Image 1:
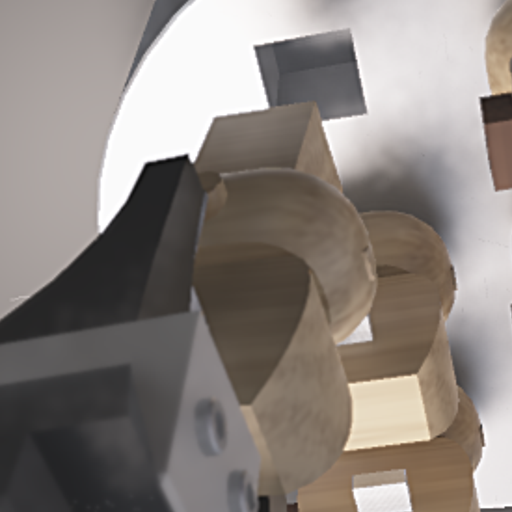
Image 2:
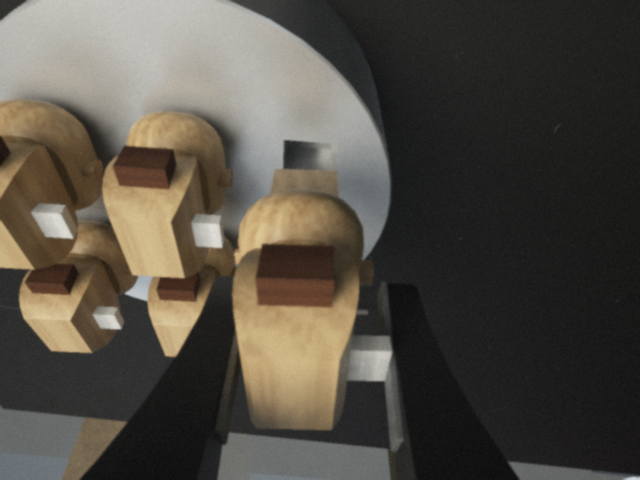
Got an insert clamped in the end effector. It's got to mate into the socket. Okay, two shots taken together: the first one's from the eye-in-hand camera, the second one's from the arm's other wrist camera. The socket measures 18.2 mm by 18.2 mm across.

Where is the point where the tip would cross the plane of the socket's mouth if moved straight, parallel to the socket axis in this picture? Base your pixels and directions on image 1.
[285, 89]

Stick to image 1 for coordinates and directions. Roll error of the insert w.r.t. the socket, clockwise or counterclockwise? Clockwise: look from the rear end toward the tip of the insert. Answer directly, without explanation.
Counterclockwise

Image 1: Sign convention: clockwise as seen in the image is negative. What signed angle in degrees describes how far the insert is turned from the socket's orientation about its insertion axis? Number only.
3

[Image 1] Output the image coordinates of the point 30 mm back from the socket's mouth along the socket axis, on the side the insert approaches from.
[306, 167]

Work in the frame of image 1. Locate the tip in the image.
[279, 150]

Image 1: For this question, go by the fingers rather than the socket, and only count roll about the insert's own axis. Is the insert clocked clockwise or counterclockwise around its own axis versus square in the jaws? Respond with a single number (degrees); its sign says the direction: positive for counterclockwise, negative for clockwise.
0

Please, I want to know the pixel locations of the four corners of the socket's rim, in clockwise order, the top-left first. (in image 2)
[283, 139], [338, 144], [332, 186], [282, 182]

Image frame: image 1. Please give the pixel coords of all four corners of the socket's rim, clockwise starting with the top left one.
[252, 45], [350, 27], [368, 114], [273, 129]

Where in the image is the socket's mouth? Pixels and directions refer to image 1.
[311, 80]

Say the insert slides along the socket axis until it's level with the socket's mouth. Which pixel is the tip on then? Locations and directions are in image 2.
[307, 151]

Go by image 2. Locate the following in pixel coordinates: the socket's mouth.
[309, 164]

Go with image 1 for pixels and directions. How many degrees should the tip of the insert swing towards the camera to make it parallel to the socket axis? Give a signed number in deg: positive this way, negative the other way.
-3

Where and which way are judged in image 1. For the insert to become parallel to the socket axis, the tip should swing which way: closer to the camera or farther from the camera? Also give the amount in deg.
3° farther

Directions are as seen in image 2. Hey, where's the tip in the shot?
[305, 194]

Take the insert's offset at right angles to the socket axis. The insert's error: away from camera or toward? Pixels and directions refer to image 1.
Away from the camera.

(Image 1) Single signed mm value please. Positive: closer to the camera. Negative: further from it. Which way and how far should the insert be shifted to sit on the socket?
2.2

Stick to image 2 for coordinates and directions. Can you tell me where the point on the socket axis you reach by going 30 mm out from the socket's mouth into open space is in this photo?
[306, 225]

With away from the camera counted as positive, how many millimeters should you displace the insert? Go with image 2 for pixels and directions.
5.1 mm

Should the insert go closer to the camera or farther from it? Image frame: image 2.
Farther
